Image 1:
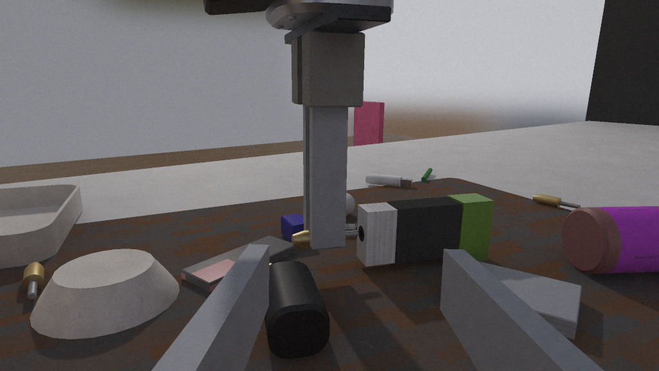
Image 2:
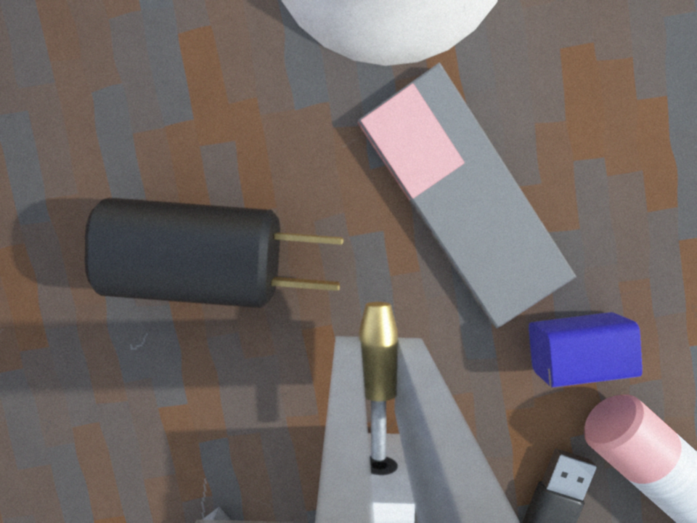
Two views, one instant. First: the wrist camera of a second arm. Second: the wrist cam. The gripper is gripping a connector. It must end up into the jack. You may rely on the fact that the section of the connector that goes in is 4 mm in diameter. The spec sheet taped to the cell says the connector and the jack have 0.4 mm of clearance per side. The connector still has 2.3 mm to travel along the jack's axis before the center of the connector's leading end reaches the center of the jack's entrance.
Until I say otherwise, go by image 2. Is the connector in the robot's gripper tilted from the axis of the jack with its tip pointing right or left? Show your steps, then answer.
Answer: Tip at [378, 458]
30 mm back along its center line: [378, 349]
If it were straight, that would be at [382, 349]
The difference has a component of 4.0 px left
At about 3.87 px/mm, that's 4.0 / 3.87 = 1.0 mm
Its back end leans asin(1.0 / 30) = 2° that way, so its tip points right
=> Right
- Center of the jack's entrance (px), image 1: [361, 233]
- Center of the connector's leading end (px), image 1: [358, 233]
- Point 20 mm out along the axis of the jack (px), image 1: [330, 236]
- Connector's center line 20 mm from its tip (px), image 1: [327, 236]
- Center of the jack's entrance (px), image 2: [379, 464]
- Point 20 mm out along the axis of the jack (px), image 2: [381, 393]
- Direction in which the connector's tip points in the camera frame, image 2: [0.01, 0.99, 0.13]
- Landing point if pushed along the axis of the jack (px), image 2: [378, 466]
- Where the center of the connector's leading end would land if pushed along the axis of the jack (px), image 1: [361, 232]
